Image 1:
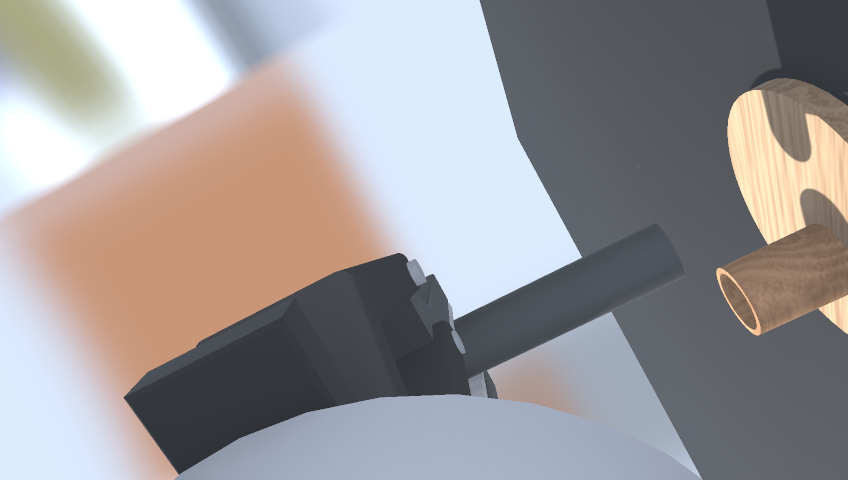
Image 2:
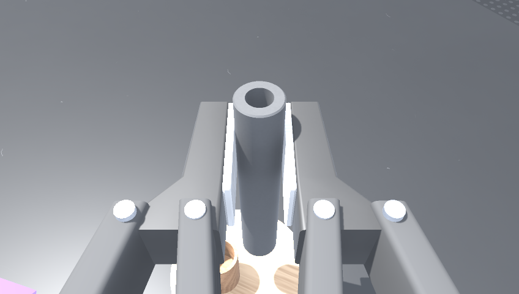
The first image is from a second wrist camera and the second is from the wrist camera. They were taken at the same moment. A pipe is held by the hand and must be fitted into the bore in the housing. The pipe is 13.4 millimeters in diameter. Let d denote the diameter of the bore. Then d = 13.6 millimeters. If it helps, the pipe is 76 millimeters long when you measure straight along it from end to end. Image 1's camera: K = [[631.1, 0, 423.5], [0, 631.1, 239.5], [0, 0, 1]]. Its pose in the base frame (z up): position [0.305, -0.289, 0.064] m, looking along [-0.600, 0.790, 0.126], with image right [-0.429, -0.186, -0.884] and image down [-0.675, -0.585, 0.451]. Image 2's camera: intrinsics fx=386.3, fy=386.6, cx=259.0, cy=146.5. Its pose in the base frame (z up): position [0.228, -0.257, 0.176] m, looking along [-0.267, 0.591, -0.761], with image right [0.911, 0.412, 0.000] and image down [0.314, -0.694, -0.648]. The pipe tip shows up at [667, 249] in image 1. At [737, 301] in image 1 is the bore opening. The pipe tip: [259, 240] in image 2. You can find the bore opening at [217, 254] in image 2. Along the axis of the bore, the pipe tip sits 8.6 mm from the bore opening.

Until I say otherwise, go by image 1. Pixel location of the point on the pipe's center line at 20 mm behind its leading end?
[583, 290]
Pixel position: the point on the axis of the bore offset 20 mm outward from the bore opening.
[652, 340]
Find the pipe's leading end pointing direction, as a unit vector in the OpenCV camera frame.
[0.88, -0.45, -0.13]
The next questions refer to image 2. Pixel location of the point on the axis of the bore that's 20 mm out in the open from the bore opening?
[213, 231]
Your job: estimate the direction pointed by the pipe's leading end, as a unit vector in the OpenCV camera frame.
[0.00, 0.65, 0.76]
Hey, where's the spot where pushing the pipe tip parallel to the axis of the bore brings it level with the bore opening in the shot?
[259, 250]
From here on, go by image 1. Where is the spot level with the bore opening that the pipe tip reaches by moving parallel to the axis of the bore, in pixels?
[704, 232]
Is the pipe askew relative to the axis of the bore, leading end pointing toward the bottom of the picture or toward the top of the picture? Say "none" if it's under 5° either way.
none
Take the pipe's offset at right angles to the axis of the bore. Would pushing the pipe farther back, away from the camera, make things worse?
No
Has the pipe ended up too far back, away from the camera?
No
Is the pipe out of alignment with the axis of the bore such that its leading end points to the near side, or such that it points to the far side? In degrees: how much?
0°
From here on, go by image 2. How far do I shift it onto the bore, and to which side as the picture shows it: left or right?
17 mm to the left
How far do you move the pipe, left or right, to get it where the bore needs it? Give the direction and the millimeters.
17 mm left
